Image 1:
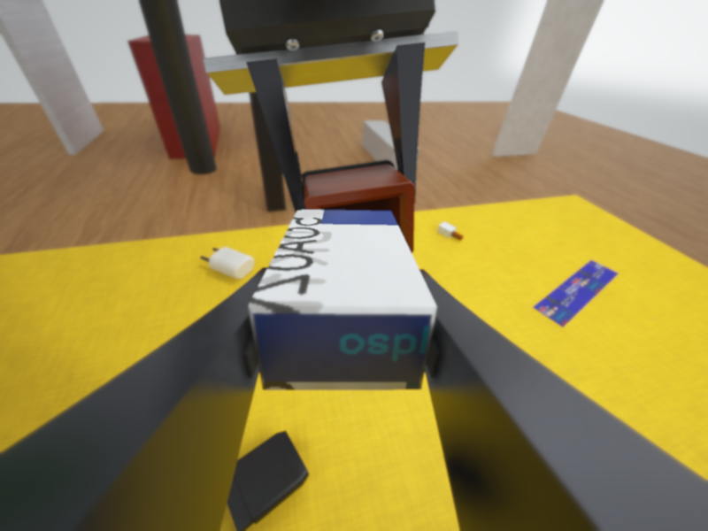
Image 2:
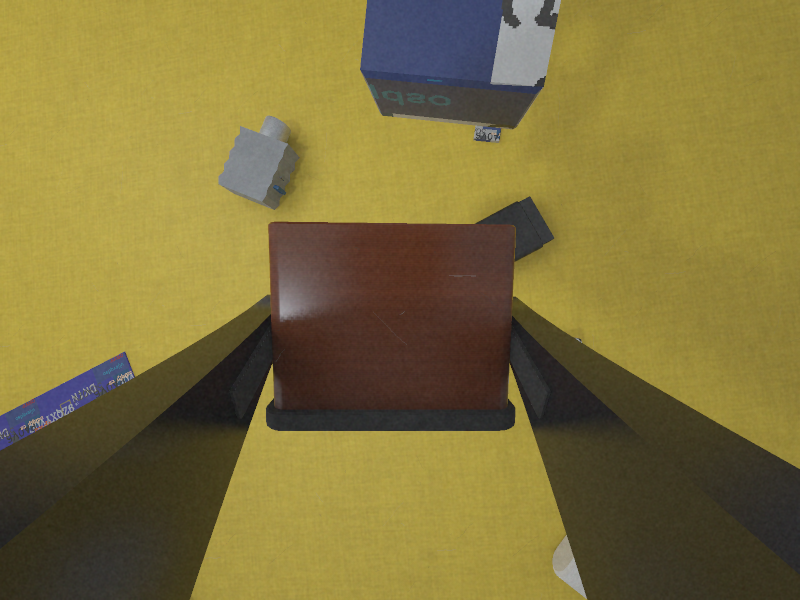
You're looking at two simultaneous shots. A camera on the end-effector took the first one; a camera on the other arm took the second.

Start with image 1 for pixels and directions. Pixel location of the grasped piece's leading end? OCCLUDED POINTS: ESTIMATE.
(344, 237)
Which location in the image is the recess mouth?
(363, 228)
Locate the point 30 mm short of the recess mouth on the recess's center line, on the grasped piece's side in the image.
(379, 263)
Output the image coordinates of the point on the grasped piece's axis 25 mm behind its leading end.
(344, 270)
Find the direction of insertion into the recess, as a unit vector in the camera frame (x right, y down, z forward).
[-0.16, -0.51, 0.85]
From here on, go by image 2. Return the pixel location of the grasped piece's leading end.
(447, 106)
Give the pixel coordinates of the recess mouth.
(393, 231)
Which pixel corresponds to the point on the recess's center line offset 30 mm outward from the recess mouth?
(394, 93)
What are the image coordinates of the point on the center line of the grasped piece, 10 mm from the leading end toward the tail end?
(455, 49)
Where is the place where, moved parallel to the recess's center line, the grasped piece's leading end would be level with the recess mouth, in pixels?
(444, 228)
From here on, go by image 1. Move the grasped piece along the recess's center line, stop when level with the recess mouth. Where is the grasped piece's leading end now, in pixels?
(337, 213)
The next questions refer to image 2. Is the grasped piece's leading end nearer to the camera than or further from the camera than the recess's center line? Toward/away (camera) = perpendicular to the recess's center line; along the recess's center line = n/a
nearer
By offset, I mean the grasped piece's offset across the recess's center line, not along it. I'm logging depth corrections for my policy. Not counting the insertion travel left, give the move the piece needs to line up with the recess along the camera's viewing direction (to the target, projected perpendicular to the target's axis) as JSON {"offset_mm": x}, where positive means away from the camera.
{"offset_mm": 8.2}
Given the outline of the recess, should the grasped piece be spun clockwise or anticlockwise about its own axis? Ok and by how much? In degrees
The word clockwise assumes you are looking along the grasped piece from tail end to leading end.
7.7° anticlockwise
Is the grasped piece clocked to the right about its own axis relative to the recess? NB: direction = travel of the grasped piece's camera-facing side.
no
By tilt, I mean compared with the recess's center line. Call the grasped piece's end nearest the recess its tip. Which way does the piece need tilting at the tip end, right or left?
Right
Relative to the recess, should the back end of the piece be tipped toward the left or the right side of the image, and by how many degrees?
Toward the left side, 7.4 degrees
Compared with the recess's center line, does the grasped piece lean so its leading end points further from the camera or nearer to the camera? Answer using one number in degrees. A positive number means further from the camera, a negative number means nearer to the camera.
4.2
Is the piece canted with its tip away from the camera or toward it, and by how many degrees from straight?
Tip away from the camera, 4.2°
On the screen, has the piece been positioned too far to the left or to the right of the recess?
It has been positioned too far to the right.
